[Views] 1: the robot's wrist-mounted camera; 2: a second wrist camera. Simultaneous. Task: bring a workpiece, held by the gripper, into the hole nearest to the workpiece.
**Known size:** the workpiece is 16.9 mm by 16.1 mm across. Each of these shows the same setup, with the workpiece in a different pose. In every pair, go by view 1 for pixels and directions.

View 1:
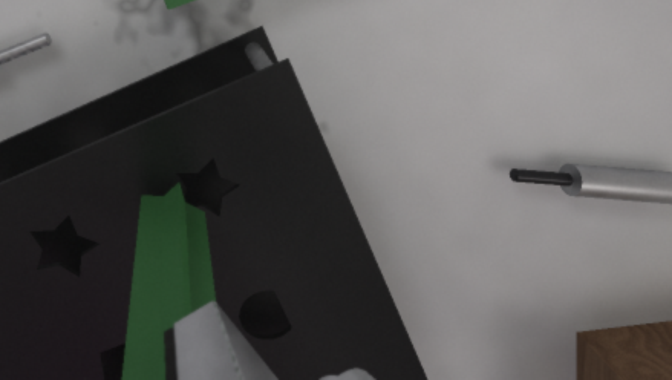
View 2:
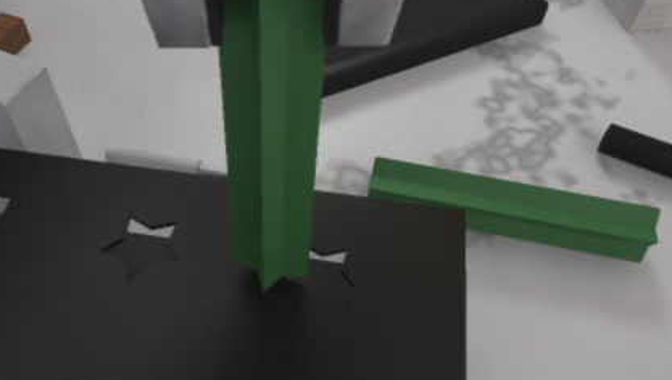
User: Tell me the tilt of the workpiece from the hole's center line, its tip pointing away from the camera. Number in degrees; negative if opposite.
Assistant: 5

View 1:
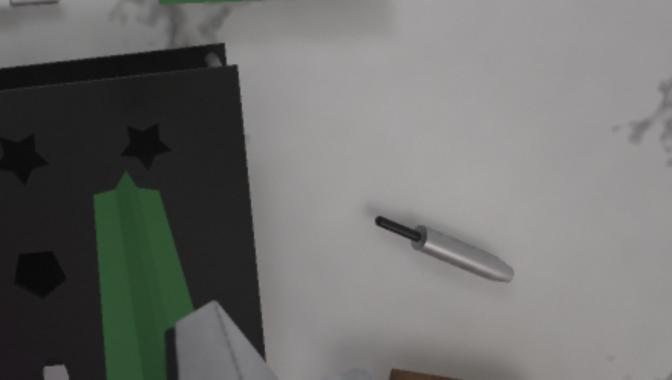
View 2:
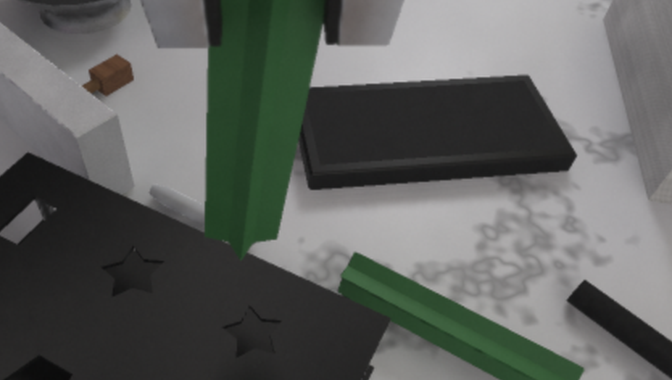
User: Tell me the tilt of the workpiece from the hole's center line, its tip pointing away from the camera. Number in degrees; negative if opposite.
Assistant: -2

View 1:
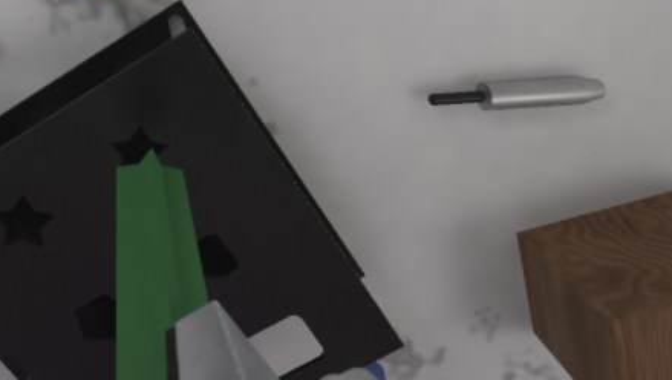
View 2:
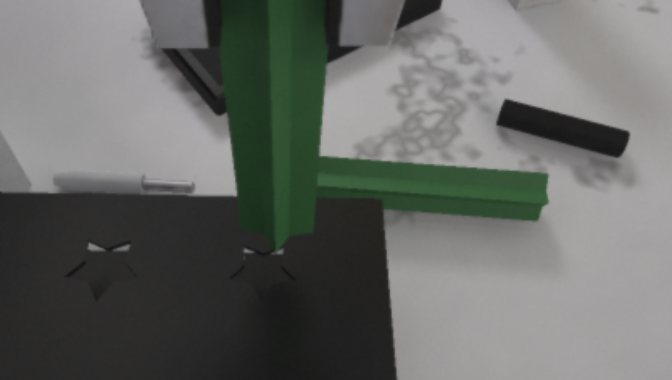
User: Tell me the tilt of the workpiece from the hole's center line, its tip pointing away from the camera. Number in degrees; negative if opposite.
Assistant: -2

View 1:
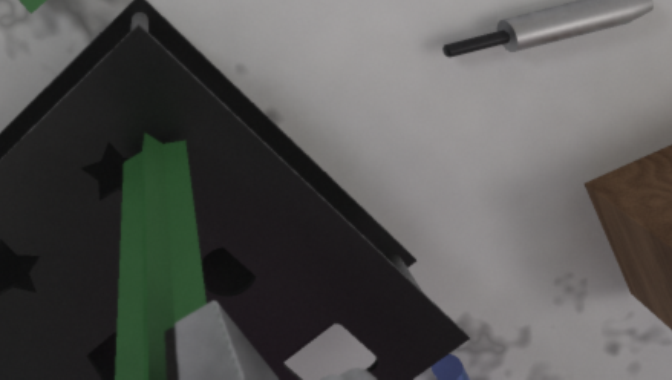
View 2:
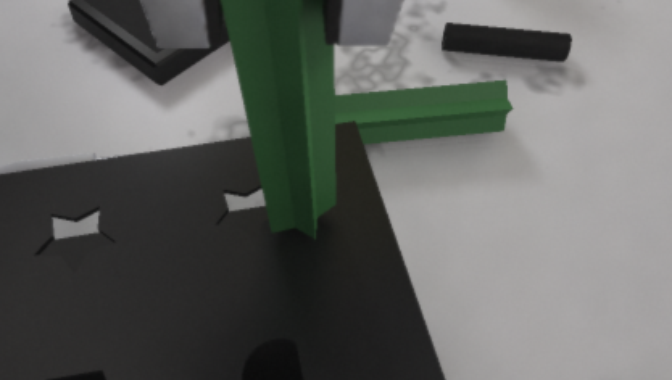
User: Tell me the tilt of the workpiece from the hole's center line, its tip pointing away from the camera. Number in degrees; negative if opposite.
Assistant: -7
